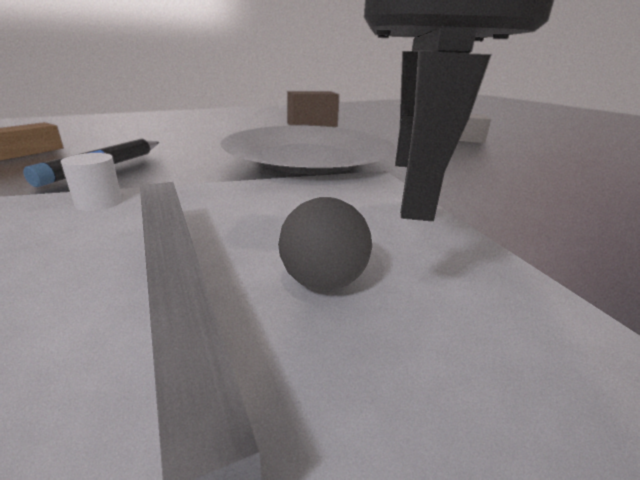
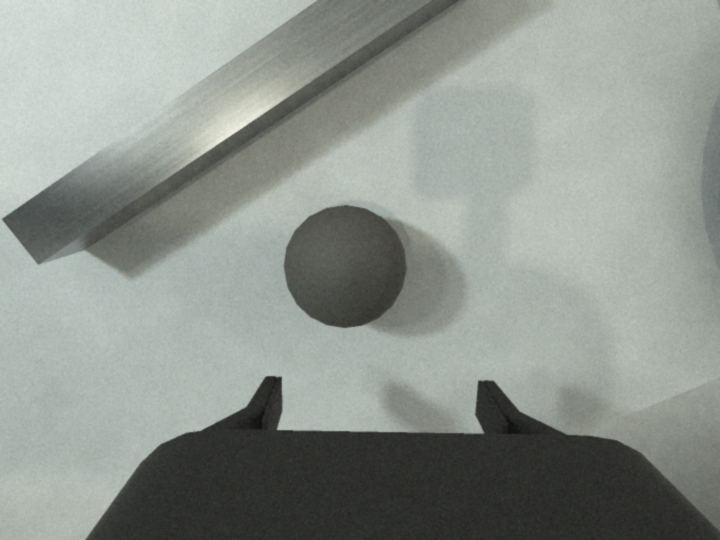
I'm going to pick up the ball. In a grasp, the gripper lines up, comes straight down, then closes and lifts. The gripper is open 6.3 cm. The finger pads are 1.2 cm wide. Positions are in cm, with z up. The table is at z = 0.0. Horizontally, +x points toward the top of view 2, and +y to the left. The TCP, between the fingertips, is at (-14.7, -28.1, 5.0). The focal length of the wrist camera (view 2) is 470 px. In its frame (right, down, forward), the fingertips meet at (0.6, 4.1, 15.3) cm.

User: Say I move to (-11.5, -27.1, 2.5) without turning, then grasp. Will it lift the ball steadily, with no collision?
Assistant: Yes.

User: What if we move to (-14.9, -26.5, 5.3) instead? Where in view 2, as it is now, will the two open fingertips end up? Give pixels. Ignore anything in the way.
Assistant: (231, 407) and (430, 410)

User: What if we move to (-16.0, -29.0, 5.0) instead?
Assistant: (313, 431) and (503, 434)

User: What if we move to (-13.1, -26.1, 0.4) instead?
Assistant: (250, 305) and (403, 308)

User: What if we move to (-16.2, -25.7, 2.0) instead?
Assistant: (235, 395) and (396, 398)

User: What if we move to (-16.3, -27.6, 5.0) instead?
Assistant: (270, 438) and (460, 441)

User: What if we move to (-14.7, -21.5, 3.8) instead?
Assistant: (95, 379) and (278, 383)

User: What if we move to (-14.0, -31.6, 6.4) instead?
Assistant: (394, 395) and (610, 400)

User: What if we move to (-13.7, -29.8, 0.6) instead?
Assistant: (339, 321) and (492, 324)
